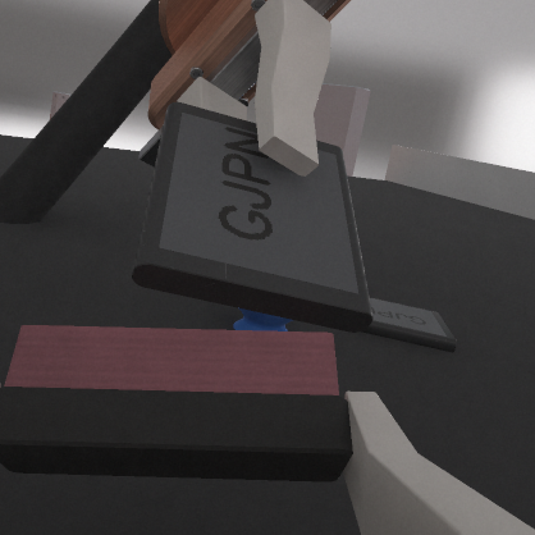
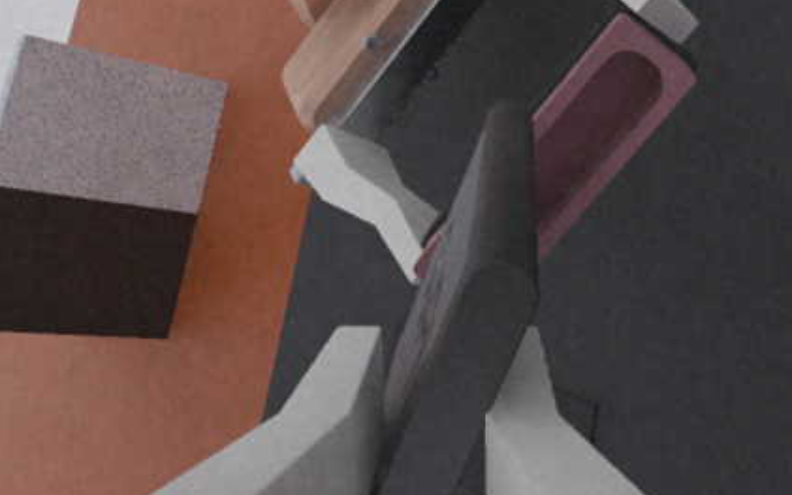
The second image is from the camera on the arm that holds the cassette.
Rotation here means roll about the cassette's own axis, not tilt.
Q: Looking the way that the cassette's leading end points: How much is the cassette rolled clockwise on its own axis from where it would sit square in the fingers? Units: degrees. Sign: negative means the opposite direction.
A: 22
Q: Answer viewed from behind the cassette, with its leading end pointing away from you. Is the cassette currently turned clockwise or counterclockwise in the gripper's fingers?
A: clockwise
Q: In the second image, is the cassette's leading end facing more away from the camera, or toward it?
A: away
